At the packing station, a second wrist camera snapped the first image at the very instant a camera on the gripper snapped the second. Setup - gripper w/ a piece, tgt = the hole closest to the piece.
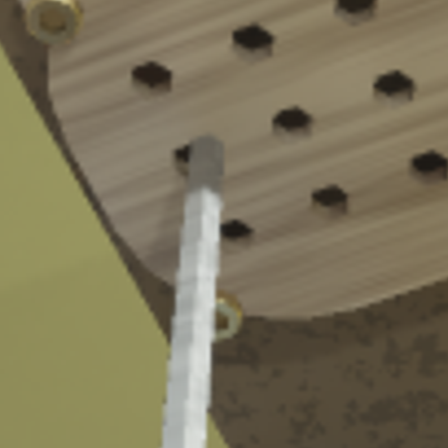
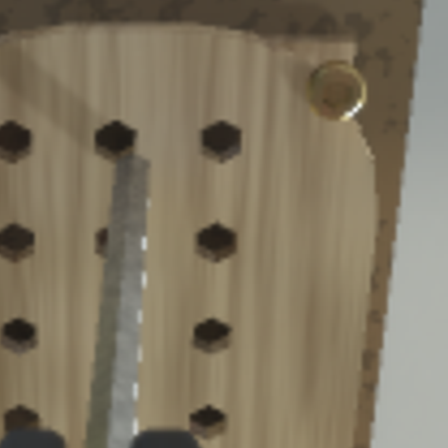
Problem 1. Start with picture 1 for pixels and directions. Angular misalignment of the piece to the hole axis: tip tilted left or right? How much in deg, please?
0.4° right
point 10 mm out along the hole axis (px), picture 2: [115, 184]
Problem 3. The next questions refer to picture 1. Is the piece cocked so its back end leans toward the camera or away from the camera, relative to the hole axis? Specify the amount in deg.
2.8° away
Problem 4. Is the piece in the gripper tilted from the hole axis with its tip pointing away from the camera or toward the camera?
toward
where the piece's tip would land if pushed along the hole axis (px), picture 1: [208, 140]
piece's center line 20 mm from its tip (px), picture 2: [125, 255]
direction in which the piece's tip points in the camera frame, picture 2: [0.07, -0.54, 0.84]
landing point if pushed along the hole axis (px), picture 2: [132, 164]
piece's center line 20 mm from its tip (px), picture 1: [196, 284]
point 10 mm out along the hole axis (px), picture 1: [188, 220]
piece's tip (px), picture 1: [207, 147]
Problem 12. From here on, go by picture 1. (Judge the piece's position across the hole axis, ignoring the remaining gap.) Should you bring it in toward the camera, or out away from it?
Out away from it
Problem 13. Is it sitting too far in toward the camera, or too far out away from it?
Too far in toward the camera
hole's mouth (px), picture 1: [193, 160]
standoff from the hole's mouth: 0.0013 m
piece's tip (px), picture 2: [132, 169]
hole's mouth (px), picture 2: [115, 142]
